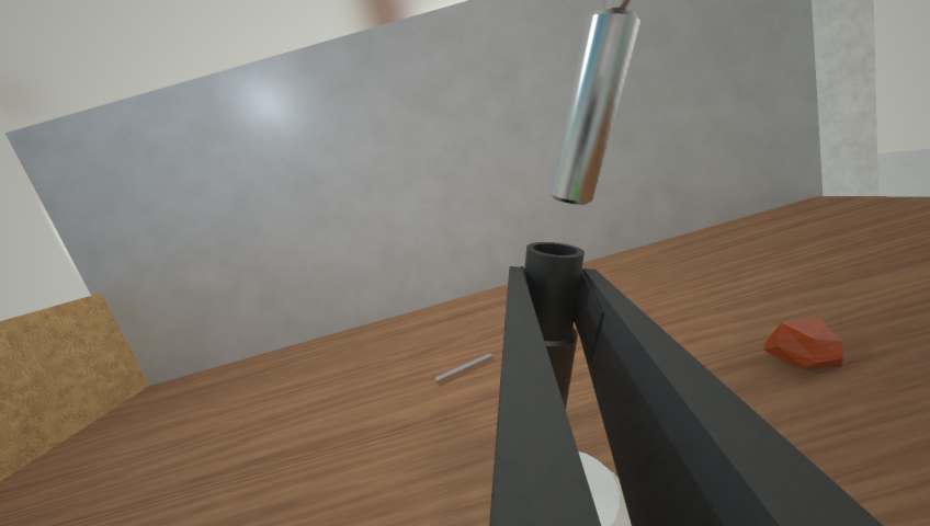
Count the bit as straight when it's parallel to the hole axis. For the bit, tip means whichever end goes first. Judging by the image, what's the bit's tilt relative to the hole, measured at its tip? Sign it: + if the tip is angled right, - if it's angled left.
-6°
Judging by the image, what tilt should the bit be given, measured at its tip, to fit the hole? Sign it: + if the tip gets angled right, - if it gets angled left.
6°
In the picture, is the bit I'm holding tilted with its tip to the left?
Yes
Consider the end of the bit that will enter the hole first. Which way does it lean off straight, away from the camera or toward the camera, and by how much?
Away from the camera, 3°
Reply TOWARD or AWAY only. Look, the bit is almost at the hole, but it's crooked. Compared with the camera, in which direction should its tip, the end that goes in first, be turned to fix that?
TOWARD
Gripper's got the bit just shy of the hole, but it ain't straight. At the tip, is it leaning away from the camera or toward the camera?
Away
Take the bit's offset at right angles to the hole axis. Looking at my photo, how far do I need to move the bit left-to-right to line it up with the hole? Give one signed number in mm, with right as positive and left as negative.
-2.0 mm
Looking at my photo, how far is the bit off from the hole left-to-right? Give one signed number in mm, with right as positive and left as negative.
+2.0 mm
